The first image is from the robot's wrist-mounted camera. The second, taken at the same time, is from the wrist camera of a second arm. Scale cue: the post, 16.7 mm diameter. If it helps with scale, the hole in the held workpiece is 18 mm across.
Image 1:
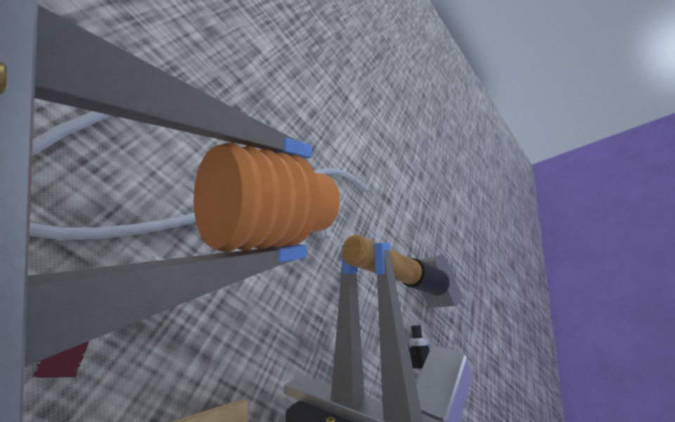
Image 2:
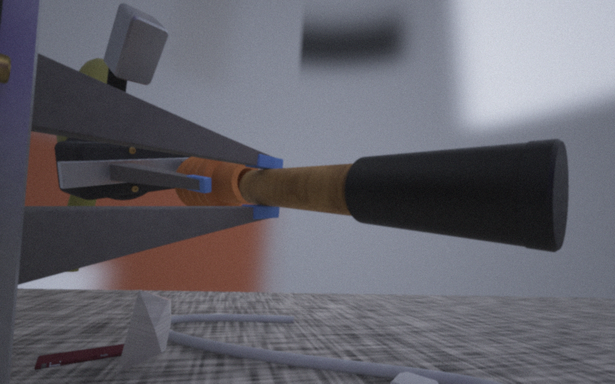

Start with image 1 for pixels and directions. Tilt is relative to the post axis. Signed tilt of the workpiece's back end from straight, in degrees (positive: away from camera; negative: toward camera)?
-5.9°
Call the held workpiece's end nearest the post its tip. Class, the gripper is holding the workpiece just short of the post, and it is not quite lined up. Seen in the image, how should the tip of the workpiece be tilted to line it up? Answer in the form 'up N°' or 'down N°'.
down 17.3°
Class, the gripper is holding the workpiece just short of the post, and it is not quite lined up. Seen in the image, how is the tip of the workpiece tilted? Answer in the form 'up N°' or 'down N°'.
up 17.3°
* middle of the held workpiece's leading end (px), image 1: (318, 202)
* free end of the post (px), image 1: (351, 248)
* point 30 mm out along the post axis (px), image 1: (312, 233)
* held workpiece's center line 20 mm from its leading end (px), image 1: (284, 200)
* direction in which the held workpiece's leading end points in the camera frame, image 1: [0.67, 0.02, 0.74]
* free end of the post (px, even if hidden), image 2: (252, 186)
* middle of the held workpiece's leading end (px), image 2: (247, 182)
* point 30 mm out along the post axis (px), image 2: (227, 186)
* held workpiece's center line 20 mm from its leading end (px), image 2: (225, 182)
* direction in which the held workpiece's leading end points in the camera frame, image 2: [0.85, 0.01, -0.52]
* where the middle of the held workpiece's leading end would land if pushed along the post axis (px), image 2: (276, 182)
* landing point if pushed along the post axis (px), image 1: (359, 222)
